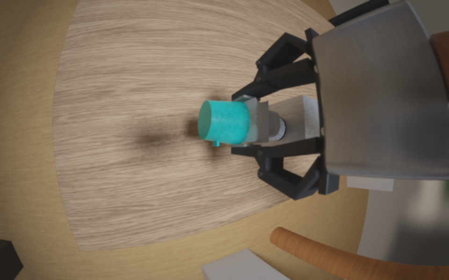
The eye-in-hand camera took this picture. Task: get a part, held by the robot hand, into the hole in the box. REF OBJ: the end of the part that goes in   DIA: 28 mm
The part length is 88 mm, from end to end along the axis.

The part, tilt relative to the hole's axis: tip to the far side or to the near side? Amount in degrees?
0 degrees

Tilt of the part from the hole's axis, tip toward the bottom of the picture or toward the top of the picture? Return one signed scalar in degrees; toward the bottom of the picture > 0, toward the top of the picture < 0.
0

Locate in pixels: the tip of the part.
[276, 128]

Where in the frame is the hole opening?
[277, 128]

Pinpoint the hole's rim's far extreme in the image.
[269, 127]

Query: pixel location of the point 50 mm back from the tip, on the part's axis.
[240, 123]

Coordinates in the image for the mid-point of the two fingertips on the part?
[239, 124]

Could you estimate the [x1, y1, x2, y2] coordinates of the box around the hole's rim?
[269, 116, 286, 140]

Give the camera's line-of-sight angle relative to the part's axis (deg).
46 degrees

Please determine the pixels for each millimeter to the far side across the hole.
0.6

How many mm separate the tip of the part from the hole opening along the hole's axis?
2 mm

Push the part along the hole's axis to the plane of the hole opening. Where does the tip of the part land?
[277, 128]

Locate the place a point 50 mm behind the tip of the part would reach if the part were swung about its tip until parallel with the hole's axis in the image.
[240, 124]

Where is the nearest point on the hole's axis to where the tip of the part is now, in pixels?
[276, 128]
